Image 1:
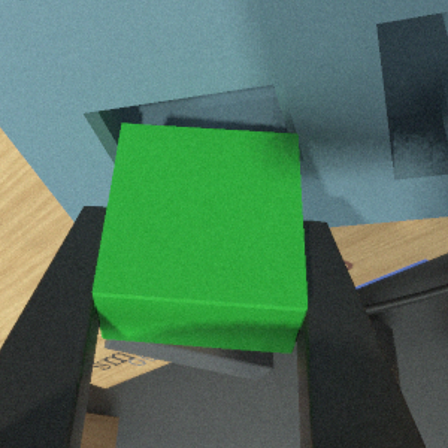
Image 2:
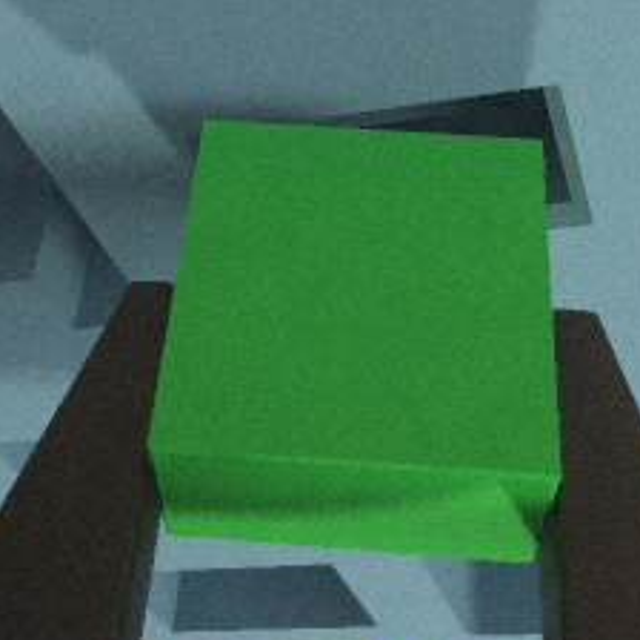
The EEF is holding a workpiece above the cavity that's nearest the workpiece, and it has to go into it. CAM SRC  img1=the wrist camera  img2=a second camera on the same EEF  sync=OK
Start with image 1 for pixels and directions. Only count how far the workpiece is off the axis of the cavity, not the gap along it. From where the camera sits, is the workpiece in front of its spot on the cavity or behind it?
behind

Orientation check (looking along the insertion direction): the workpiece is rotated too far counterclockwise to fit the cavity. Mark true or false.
False

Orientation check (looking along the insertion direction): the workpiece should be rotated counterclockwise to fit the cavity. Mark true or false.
True

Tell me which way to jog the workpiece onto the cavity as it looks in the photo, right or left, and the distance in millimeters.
Left, 2.7 millimeters

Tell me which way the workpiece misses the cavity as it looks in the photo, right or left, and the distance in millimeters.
Right, 2.7 millimeters

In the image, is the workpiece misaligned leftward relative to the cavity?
No
